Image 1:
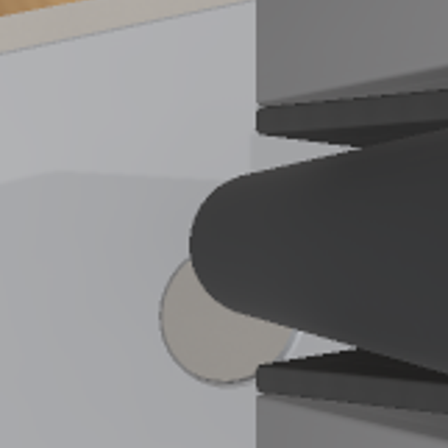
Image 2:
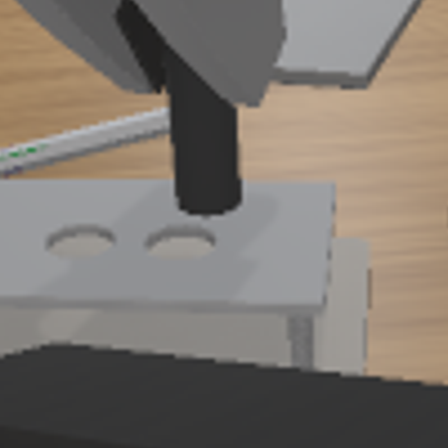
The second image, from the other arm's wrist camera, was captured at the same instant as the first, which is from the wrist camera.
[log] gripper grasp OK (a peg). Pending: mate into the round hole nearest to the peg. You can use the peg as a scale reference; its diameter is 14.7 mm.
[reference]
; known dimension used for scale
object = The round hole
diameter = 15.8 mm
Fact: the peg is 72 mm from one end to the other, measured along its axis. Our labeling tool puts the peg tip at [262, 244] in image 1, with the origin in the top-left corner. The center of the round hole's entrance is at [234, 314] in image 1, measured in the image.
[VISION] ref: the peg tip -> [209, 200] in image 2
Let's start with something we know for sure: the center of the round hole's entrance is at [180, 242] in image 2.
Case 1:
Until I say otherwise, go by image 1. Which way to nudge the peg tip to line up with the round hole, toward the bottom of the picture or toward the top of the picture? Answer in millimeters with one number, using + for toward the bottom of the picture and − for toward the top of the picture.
+8
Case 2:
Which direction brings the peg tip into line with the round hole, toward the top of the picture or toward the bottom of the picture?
Down
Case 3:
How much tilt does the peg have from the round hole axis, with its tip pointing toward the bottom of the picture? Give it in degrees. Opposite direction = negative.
0
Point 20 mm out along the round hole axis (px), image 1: [285, 329]
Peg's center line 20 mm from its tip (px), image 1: [327, 246]
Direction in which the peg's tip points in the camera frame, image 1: [-0.44, 0.00, 0.90]
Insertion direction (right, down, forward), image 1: [-0.44, 0.00, 0.90]
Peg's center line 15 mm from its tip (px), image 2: [204, 139]
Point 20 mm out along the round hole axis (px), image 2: [174, 163]
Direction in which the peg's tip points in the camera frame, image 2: [0.10, 0.92, 0.39]
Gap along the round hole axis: 12 mm
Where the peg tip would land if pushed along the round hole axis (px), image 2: [212, 247]
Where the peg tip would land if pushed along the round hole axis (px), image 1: [234, 244]
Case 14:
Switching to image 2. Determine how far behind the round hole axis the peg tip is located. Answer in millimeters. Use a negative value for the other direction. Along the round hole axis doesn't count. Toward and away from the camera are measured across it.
-4
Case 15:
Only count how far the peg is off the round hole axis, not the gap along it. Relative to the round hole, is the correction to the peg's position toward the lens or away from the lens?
Away from the lens
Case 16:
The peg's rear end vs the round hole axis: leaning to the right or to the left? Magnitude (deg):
0°
